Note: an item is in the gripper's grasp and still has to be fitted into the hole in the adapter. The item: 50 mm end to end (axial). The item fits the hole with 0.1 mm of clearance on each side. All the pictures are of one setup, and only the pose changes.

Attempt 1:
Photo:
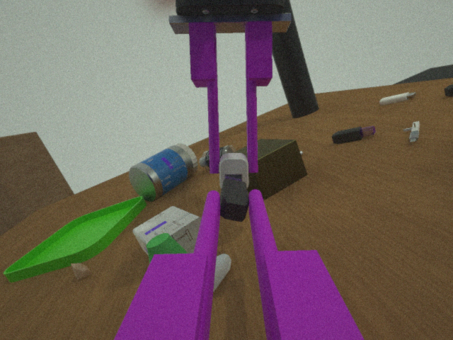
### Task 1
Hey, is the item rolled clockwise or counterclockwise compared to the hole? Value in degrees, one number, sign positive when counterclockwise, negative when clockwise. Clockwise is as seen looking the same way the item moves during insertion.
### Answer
-14.0
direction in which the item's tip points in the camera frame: [-0.04, -0.31, 0.95]

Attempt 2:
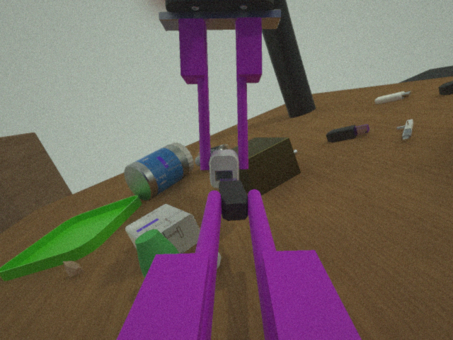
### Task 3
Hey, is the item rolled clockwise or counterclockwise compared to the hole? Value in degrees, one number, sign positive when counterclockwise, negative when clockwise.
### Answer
0.0
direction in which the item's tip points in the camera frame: [-0.12, -0.29, 0.95]

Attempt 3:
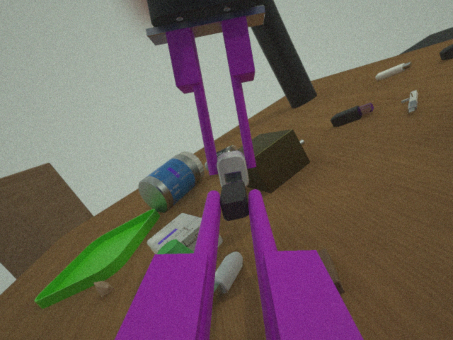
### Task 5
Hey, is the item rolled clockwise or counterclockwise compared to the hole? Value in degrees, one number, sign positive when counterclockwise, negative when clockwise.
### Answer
+2.9
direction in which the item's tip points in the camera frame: [0.01, -0.23, 0.97]
